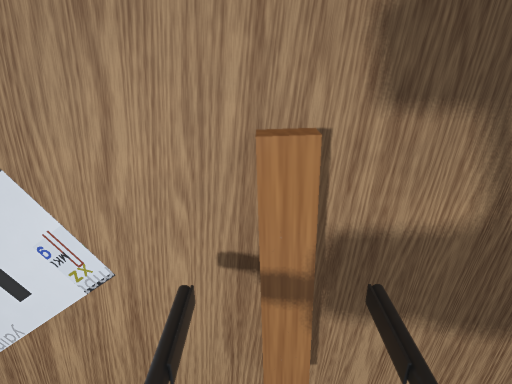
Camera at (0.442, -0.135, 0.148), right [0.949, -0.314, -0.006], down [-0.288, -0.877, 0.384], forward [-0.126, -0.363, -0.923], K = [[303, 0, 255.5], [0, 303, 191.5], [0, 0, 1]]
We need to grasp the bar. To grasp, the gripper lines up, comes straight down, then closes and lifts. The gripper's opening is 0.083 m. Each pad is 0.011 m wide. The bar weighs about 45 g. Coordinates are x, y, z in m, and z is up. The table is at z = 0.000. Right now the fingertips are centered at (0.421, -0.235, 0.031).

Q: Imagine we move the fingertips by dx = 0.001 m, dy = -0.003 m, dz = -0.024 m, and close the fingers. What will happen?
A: It's held firmly, and lifts cleanly.
